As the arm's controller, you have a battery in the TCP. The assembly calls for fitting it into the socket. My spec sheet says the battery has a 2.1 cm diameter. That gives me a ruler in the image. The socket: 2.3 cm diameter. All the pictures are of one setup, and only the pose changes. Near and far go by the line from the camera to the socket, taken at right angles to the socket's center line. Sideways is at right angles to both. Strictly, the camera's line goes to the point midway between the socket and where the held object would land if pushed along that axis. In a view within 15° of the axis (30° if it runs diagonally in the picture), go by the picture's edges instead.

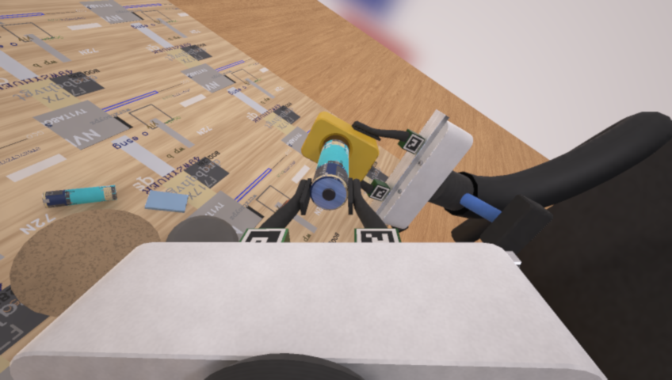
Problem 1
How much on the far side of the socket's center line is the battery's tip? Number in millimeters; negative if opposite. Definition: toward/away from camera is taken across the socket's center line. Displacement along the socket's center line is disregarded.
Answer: 0.0
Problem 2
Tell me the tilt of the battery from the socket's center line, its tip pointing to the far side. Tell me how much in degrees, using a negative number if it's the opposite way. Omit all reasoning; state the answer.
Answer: 0.0
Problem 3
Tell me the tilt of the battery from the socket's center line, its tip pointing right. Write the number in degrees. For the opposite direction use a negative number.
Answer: 0.0
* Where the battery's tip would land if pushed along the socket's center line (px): (335, 149)

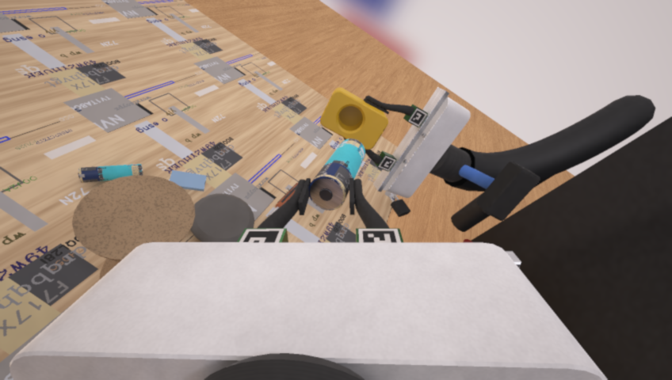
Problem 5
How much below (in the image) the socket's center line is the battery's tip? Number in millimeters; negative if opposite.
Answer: +14.0
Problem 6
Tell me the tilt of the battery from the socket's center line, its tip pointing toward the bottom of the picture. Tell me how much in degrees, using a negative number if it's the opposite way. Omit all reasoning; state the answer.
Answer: -1.2
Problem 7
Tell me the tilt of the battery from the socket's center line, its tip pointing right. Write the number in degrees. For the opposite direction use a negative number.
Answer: +11.7
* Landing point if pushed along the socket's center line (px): (351, 134)

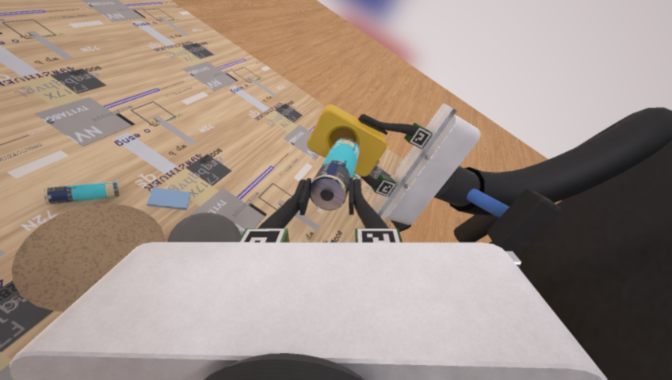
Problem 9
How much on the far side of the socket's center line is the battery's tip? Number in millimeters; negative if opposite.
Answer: +4.3
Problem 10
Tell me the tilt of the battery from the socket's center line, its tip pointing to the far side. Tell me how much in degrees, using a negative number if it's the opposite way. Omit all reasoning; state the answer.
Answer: -2.0
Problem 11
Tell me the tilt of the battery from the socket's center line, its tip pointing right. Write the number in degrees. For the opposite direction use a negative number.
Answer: +7.4
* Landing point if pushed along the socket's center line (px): (346, 148)

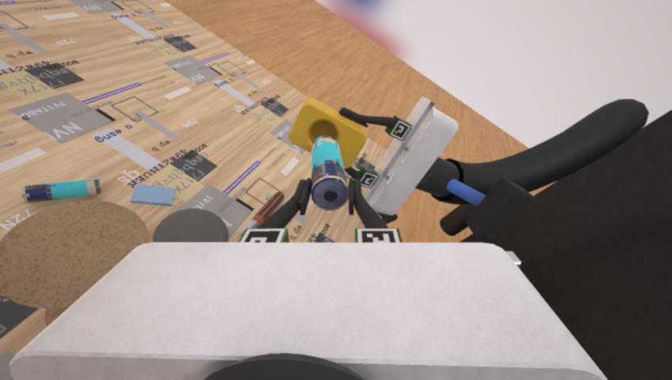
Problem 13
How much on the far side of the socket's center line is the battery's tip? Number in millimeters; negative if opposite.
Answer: +5.9
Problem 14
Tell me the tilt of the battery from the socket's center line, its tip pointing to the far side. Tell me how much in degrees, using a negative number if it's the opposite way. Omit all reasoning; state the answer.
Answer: -1.4
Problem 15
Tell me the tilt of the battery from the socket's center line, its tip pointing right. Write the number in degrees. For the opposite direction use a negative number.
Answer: -5.2
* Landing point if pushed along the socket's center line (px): (325, 143)

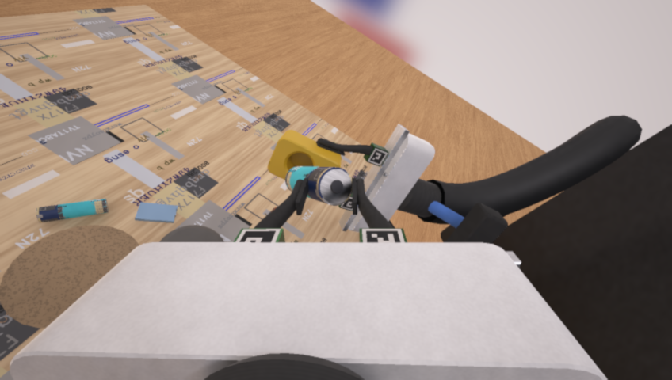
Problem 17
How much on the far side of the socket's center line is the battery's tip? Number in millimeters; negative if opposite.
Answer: +0.2
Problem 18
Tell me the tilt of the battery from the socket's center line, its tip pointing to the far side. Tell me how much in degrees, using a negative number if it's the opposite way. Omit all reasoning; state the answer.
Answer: +30.6
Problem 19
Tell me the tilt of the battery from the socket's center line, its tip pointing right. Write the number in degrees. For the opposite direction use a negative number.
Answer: -16.2
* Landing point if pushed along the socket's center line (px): (303, 168)

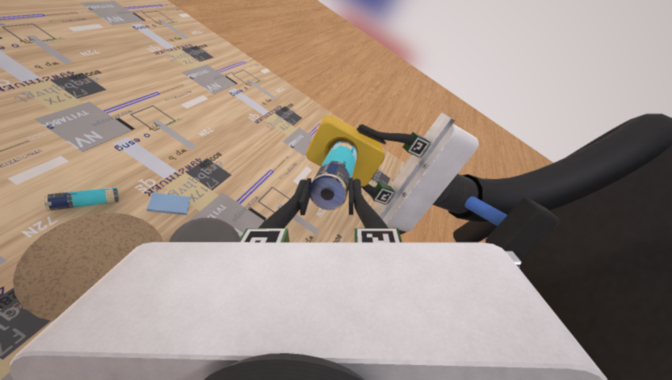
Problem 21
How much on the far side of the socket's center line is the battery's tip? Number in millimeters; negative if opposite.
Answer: -1.1
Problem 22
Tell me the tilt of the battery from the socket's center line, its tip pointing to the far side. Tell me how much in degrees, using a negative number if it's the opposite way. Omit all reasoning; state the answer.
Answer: +0.9
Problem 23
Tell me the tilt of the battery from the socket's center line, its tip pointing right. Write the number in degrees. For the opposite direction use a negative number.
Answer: +6.0
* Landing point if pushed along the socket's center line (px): (343, 152)

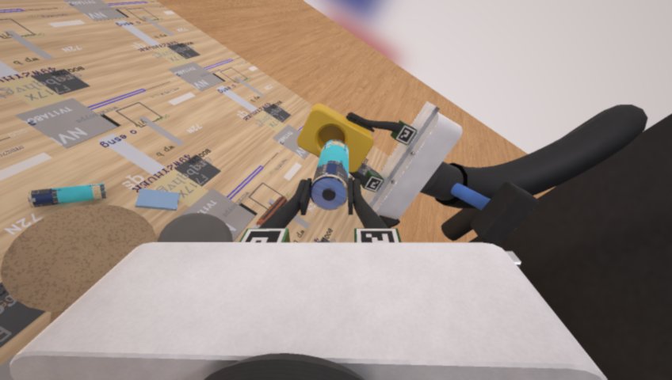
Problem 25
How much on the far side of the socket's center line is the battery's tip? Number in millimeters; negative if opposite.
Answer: +5.5
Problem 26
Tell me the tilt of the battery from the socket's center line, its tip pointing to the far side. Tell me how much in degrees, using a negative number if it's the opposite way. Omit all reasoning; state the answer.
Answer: -0.3
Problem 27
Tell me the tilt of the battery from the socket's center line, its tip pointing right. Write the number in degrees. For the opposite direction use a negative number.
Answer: +2.4
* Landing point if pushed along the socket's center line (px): (335, 146)
